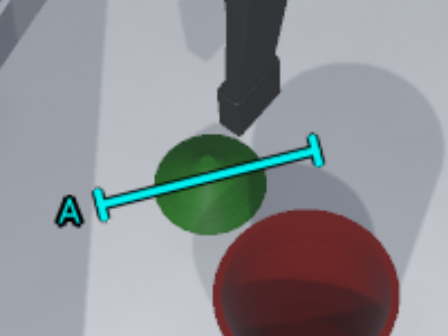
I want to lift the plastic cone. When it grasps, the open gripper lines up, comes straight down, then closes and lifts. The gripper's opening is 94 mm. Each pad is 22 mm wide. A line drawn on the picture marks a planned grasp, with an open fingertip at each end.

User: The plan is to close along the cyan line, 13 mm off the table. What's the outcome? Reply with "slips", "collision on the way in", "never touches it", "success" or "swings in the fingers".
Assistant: slips
